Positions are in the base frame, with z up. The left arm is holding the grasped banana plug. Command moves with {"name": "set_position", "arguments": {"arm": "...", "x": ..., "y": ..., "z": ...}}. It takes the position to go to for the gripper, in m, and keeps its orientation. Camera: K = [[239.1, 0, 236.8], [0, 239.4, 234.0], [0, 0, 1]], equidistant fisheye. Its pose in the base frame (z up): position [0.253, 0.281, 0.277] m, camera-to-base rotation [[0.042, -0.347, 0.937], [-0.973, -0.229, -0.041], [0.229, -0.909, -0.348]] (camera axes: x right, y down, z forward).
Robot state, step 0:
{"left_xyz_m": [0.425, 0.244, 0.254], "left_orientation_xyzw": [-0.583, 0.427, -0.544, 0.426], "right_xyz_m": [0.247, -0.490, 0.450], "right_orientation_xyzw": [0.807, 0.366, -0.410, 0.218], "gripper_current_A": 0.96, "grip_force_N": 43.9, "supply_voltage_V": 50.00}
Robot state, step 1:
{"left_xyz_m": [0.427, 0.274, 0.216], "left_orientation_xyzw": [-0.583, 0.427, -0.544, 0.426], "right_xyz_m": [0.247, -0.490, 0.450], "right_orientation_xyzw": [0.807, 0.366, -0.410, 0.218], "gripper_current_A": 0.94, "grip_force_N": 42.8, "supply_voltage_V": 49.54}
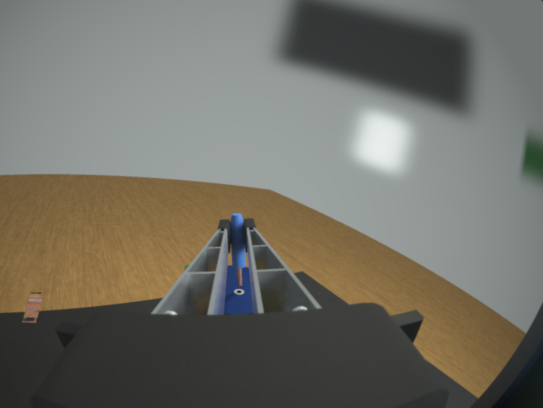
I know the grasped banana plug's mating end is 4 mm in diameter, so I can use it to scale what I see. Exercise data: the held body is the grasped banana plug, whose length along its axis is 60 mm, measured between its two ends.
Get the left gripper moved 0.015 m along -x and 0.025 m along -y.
{"name": "set_position", "arguments": {"arm": "left", "x": 0.412, "y": 0.249, "z": 0.216}}
